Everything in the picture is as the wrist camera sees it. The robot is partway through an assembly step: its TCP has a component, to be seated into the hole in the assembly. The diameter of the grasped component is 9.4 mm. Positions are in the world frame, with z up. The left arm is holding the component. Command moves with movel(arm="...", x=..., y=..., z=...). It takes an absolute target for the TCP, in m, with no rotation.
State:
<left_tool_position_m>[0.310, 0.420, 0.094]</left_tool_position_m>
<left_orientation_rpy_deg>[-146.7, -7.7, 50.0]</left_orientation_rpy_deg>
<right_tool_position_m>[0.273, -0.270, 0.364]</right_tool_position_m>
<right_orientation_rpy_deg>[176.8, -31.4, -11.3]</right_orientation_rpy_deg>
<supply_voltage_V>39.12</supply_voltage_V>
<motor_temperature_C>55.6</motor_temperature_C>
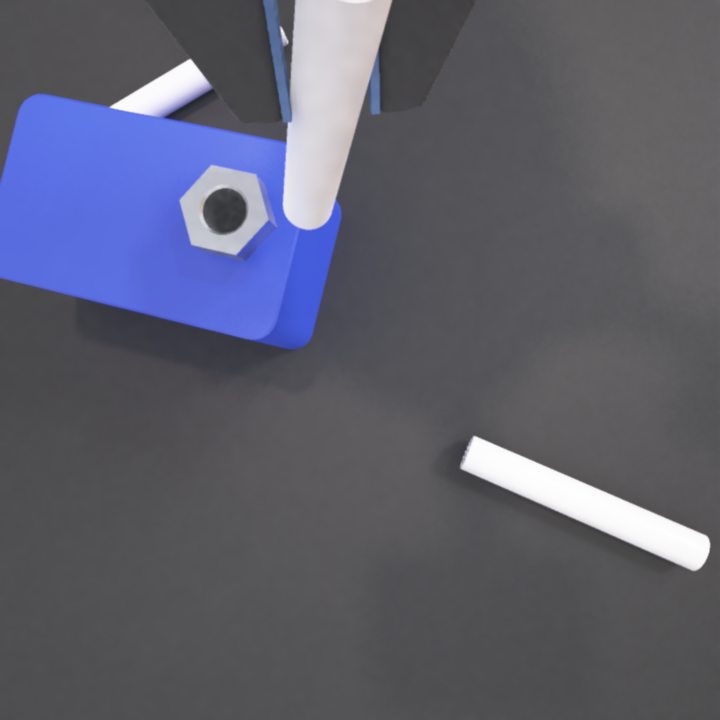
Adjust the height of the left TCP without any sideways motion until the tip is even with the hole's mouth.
movel(arm="left", x=0.310, y=0.420, z=0.081)
